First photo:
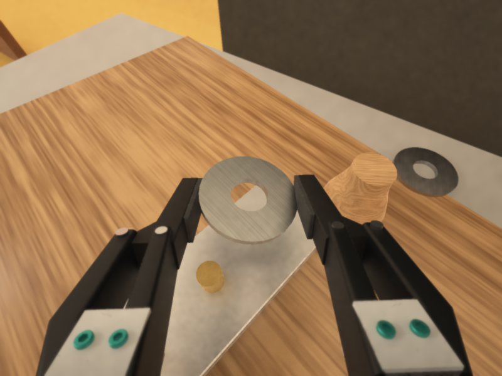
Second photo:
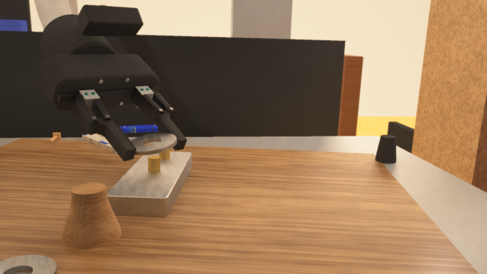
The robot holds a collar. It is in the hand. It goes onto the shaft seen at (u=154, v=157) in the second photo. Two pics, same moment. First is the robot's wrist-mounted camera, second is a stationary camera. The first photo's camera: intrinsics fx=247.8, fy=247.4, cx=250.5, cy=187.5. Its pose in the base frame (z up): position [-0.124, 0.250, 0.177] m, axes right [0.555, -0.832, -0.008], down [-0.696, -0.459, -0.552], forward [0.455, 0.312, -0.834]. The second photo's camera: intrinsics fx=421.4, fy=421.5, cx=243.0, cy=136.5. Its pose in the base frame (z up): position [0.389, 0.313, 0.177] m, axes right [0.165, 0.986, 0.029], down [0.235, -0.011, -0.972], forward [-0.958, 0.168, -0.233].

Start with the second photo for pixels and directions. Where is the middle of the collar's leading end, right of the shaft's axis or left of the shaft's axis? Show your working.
Bottom at (152, 145), shaft at (154, 157)
Gap along the axis ≈ 25.3 mm
Pushed straight on, it lands at (152, 167)
Its miss has a component of 1.5 px left
Scale that way ≈ 0.89 px/mm
Offset = 1.5 / 0.89 = 1.7 mm
Answer: left

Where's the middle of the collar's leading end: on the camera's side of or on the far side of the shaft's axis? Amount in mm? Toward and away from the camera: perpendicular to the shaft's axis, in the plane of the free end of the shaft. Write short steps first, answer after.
The second photo: bottom at (152, 145), shaft at (154, 157)
The first photo: bottom at (248, 198), shaft at (208, 273)
Let g be the gap along the axis, d the offset away from the second photo's camera, and s the offset to the right in the second photo
s ≈ -1.7 mm
In the second photo it looks 12.8 mm out along the axis: 0.96 g + 0.28 d = 12.8
In the first photo it looks 38.0 mm across the axis (right is positive): -0.91 d - 0.42 s = 38.0
Solving: g = 25.3 mm, d = -41.0 mm
Answer: 41.0 mm to the camera's side

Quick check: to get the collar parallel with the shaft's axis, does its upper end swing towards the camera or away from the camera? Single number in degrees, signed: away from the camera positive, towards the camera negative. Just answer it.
6

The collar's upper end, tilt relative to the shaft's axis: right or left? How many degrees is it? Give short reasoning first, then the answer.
Bottom at (152, 145)
10 mm back along its center line: (150, 136)
If it were straight, that would be at (152, 136)
The difference has a component of 1.4 px left
At about 0.94 px/mm, that's 1.4 / 0.94 = 1.5 mm
Its upper end leans asin(1.5 / 10) = 9° that way, so its bottom points right
Answer: 9 deg left

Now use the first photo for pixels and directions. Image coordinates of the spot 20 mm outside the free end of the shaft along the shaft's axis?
(202, 262)

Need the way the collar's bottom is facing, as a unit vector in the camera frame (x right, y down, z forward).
[-0.17, 0.55, 0.82]

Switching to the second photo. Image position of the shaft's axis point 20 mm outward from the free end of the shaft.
(153, 140)

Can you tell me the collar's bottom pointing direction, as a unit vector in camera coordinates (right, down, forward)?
[0.10, 0.93, 0.36]

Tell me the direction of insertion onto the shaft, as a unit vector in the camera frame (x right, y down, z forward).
[-0.03, 0.97, 0.23]

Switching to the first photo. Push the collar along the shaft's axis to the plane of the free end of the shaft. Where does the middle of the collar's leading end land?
(249, 218)

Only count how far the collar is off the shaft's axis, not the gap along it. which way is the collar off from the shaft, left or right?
right

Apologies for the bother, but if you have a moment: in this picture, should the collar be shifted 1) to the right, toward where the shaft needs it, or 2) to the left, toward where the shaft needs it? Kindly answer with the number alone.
2
